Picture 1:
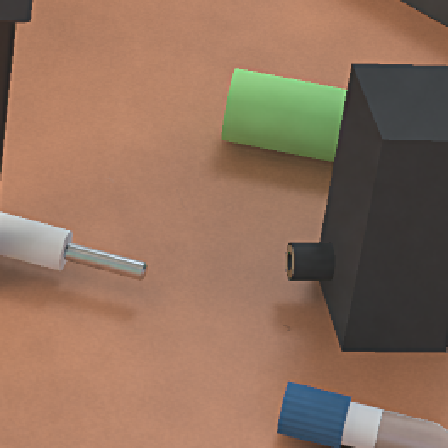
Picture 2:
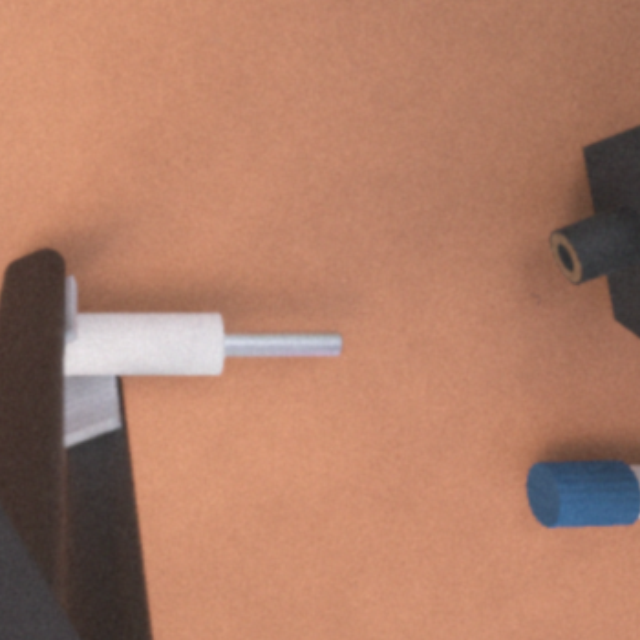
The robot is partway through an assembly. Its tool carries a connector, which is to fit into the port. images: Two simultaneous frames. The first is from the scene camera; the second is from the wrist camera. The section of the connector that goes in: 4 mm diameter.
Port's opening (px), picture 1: (290, 261)
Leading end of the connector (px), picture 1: (145, 272)
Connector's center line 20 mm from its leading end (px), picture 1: (57, 248)
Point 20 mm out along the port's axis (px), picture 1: (199, 260)
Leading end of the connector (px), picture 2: (340, 343)
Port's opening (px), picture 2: (565, 257)
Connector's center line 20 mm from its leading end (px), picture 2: (204, 343)
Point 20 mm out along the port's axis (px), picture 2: (422, 310)
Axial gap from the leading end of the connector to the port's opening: 31.7 mm
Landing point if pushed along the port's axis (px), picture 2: (560, 262)
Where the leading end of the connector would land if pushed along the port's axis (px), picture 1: (290, 273)
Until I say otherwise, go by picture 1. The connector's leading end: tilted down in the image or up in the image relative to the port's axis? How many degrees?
14 deg down
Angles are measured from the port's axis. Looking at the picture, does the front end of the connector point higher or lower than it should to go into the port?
lower
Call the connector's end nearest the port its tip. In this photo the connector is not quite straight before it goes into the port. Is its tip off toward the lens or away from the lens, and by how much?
Toward the lens, 19°
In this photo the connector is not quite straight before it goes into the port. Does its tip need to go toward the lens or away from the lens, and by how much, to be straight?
Away from the lens, 19°
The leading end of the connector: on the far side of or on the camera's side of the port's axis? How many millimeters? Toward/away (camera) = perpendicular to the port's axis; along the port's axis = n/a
0.1 mm to the camera's side
